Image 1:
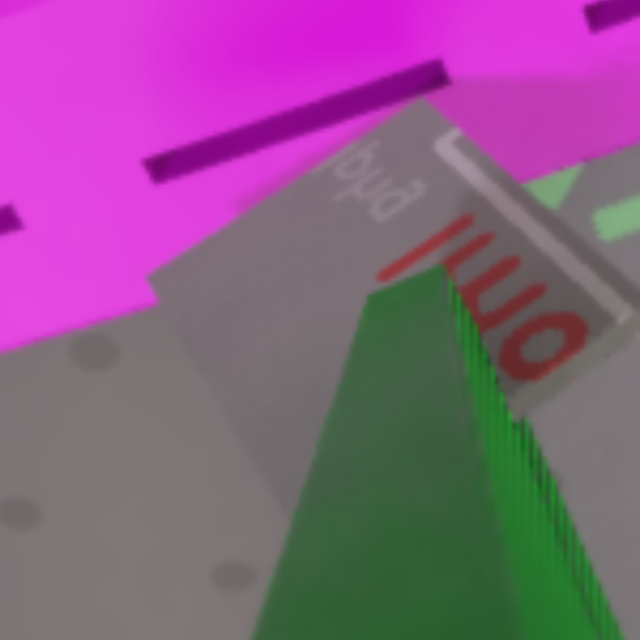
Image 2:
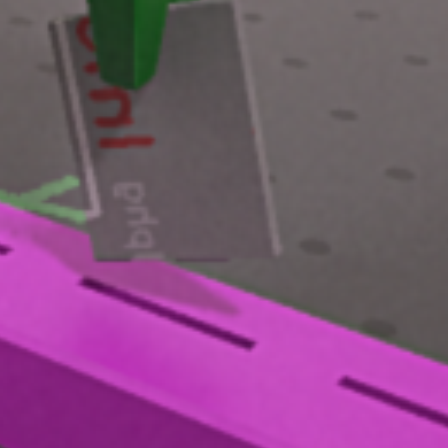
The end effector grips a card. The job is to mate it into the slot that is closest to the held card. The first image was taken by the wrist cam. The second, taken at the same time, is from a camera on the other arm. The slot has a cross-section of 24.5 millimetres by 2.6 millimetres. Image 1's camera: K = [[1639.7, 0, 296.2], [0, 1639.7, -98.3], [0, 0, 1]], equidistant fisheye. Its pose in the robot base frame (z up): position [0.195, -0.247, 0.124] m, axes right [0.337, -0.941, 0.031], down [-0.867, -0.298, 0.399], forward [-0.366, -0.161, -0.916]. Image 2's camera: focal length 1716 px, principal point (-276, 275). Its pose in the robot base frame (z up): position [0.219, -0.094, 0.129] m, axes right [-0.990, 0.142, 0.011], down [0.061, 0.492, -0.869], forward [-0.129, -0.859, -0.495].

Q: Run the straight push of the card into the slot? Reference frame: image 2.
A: Not yet. Swing the card's back end 18 deg to the right and 9 deg nearer to the camera, pivoting on its leading end. Twist it 5 deg clockwise, as seen from its back end. Shift the card 1.4 mm to the left and 0.5 mm nearer to the camera. Then slide it straight in.

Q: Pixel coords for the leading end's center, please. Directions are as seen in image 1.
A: (289, 196)

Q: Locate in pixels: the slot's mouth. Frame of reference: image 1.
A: (294, 123)

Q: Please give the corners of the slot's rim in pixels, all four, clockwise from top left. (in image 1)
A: (140, 160), (441, 56), (452, 84), (153, 186)

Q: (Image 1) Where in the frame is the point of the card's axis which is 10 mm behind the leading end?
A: (340, 258)

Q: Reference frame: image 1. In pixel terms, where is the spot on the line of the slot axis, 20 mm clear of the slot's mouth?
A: (303, 280)

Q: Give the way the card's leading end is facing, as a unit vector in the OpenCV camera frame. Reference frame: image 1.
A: [-0.35, -0.26, 0.90]

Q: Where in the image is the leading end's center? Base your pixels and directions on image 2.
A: (185, 257)

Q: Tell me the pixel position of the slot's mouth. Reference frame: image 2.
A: (164, 312)

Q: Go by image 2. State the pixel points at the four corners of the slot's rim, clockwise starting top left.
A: (75, 283), (85, 276), (258, 342), (249, 350)

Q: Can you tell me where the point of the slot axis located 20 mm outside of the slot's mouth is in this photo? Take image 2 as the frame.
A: (187, 171)

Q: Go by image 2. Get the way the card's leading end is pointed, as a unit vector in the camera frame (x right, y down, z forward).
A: [0.24, 0.93, 0.27]

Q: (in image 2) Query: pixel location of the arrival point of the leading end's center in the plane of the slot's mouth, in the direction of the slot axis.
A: (176, 312)

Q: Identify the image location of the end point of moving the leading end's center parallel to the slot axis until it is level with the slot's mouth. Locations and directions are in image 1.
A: (286, 138)

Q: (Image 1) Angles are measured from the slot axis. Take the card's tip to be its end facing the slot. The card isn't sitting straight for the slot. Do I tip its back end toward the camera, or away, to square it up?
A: Away

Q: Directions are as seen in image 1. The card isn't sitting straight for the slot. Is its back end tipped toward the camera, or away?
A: Toward
